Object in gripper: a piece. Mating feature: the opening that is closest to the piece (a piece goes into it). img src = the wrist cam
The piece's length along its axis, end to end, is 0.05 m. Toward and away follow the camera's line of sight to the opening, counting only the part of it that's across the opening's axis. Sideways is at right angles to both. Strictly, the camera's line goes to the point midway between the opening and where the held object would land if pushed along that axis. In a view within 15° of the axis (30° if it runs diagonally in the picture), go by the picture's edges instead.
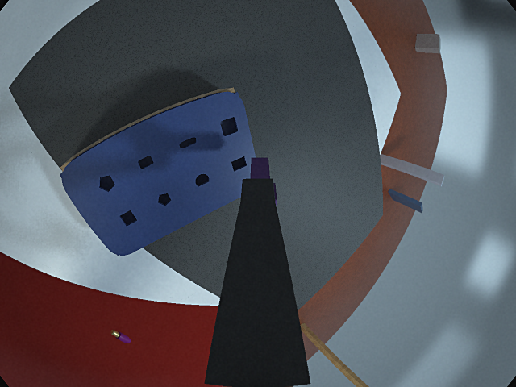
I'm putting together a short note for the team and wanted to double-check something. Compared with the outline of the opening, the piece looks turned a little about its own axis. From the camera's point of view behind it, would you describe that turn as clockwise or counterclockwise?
Clockwise

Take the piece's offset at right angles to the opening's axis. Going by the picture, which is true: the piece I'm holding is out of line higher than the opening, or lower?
higher

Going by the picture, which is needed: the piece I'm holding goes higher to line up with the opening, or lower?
lower

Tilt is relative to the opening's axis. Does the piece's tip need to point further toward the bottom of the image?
Yes

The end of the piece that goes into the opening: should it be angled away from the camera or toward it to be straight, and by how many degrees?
Toward the camera, 15°
